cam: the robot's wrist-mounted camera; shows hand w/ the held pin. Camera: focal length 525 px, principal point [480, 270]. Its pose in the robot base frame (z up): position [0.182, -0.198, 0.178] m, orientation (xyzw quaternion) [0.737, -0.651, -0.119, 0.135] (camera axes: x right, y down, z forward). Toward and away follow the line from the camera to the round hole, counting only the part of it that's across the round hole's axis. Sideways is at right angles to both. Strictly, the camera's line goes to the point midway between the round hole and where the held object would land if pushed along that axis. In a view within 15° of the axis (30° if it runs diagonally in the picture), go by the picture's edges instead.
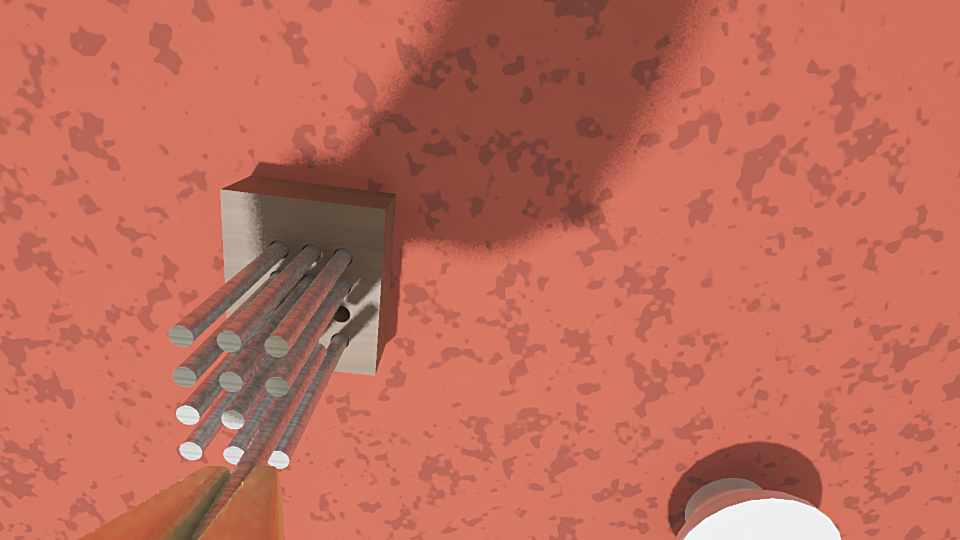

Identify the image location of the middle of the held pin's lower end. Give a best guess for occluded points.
[317, 350]
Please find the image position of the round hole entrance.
[340, 314]
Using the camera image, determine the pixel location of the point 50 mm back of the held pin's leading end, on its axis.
[243, 479]
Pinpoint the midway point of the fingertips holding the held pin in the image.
[244, 476]
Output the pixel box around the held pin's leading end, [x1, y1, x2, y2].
[308, 342, 326, 358]
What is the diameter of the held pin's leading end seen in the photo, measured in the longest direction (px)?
18 px
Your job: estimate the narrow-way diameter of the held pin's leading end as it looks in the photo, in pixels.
15 px
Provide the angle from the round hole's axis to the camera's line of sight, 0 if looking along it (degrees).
29°
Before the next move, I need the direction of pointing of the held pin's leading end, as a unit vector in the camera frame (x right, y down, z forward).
[0.00, -0.35, 0.94]
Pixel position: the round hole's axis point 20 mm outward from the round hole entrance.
[323, 343]
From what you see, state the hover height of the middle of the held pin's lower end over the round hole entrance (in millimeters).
25.4 mm
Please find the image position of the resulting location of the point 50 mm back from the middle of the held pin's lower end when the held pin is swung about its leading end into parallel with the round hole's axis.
[243, 479]
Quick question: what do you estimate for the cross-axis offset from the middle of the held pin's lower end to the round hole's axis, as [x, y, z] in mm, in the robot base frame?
[-0.6, -0.3, 0.0]
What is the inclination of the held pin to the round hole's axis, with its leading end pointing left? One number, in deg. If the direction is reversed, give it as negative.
0
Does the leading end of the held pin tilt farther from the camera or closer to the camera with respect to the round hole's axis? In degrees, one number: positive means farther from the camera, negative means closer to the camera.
0
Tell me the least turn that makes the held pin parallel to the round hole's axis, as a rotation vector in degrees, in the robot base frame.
[0, 0, 0]
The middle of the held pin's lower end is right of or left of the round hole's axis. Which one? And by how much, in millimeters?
left, 0.5 mm
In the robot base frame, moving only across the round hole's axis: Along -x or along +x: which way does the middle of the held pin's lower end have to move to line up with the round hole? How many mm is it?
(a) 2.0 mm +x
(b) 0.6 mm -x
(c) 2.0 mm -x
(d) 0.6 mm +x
b
